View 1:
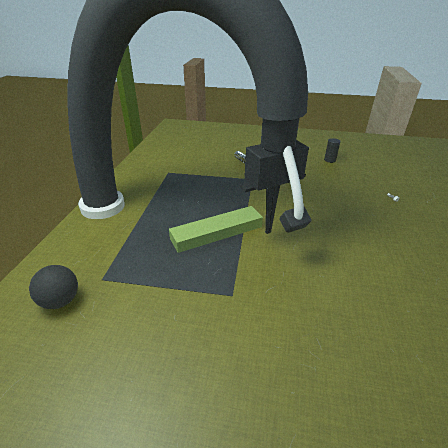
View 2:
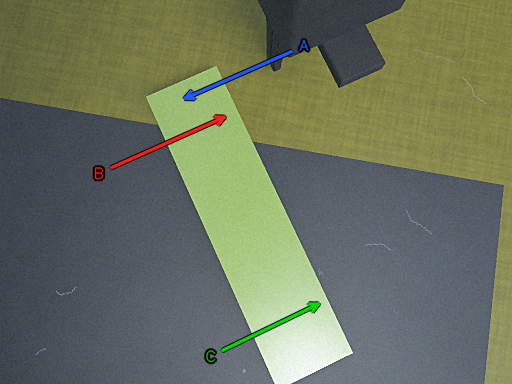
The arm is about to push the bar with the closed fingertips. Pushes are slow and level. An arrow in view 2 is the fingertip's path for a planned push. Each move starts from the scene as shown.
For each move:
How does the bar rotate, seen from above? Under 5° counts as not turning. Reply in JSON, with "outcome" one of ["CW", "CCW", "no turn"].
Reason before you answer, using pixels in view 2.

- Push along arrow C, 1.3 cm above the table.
Center of mass: (245, 221)
Path: (222, 350) to (318, 304)
Looking along the push, its line passes 5.9 cm right of the center of mass.
Pushing on the right turns it counterclockwise.
Answer: {"outcome": "CCW"}

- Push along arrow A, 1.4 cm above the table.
Center of mass: (245, 221)
Path: (291, 51) to (185, 98)
Looking along the push, its line passes 8.1 cm right of the center of mass.
Pushing on the right turns it counterclockwise.
Answer: {"outcome": "CCW"}
